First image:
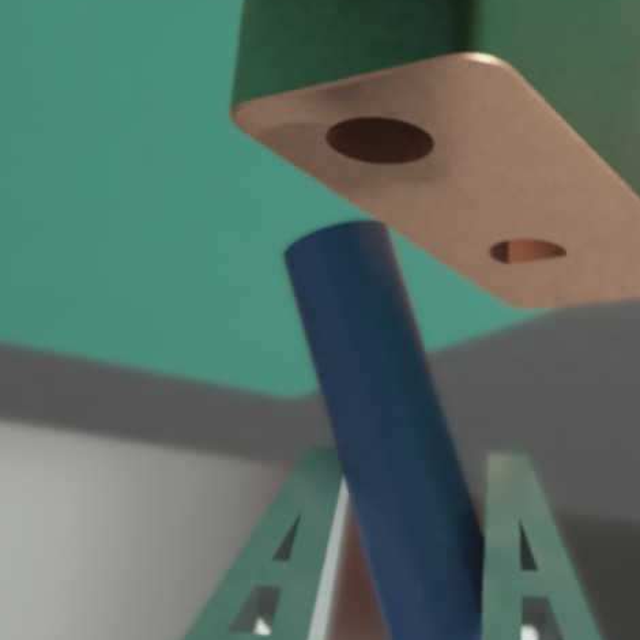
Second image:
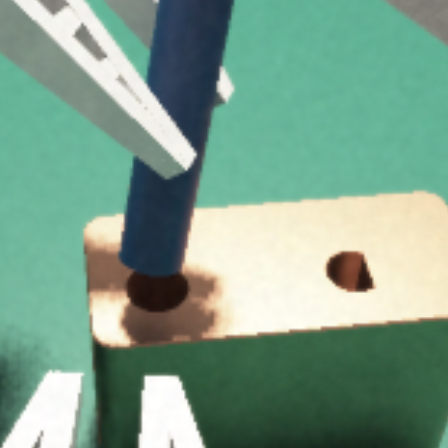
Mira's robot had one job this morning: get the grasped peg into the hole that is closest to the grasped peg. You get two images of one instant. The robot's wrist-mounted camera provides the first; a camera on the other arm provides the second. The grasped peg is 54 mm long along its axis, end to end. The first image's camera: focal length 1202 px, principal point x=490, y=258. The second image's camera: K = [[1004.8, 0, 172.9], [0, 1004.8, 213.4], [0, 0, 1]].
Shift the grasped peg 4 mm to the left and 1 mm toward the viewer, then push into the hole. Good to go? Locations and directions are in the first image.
No. That move goes the wrong way. Swing the grasped peg's back end 20° to the left, pivoting on its tip. Shift the grasped peg 4 mm to the right and 1 mm toward the viewer. Then slide it straight in.

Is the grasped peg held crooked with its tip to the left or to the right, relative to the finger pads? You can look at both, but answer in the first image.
left

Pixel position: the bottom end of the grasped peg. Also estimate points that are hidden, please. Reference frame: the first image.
x=336, y=243

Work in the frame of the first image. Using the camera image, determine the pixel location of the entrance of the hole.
x=380, y=141

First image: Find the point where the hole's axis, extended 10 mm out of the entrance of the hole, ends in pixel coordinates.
x=373, y=233

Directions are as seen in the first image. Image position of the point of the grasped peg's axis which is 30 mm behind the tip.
x=423, y=541

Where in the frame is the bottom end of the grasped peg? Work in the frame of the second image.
x=151, y=258

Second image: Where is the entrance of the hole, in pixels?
x=157, y=287

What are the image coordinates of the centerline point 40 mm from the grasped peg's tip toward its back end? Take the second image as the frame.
x=193, y=18

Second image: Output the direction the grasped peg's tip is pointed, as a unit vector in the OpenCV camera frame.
[-0.16, 0.88, 0.44]

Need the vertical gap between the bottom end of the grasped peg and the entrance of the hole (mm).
11 mm

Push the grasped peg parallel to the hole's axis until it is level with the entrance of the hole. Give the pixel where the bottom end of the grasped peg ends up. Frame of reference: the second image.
x=151, y=303

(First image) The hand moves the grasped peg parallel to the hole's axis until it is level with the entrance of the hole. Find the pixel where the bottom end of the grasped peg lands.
x=345, y=142
